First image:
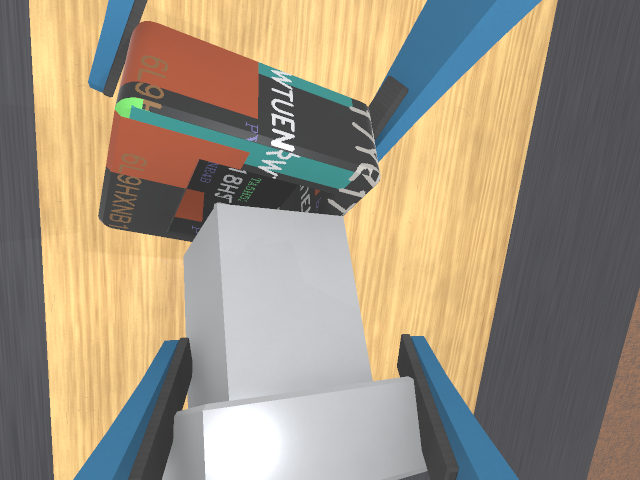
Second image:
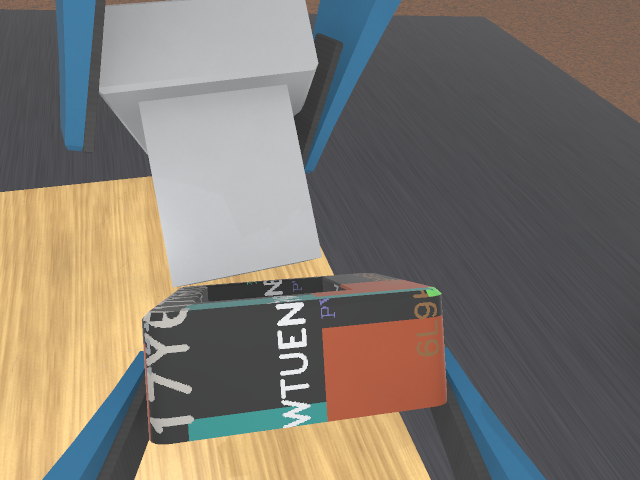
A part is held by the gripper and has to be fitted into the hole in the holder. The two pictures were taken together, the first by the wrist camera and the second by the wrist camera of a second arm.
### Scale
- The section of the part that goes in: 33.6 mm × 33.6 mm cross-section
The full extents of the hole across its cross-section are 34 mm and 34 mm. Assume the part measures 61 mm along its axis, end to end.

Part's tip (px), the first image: (259, 236)
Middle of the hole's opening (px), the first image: (246, 214)
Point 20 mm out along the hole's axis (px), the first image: (245, 283)
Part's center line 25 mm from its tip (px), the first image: (268, 327)
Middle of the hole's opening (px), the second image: (270, 287)
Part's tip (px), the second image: (249, 272)
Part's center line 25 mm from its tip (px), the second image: (231, 180)
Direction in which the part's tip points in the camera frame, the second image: [0.20, 0.98, -0.05]
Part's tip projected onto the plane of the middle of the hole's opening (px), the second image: (250, 287)
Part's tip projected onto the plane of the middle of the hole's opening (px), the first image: (259, 224)
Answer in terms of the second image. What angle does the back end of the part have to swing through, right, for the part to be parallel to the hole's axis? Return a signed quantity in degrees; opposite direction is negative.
7.6
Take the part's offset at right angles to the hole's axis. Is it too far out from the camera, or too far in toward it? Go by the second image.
Too far out from the camera, 3 mm.
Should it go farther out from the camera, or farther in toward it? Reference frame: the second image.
Farther in toward the camera, 3 mm.
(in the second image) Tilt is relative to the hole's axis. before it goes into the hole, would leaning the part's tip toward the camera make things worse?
yes
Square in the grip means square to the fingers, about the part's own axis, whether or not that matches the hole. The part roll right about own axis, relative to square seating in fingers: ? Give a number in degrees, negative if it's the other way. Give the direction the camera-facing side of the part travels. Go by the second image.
-26.0
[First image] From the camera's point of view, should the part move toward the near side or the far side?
Toward the near side.
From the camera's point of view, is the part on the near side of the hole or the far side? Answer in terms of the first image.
The far side.
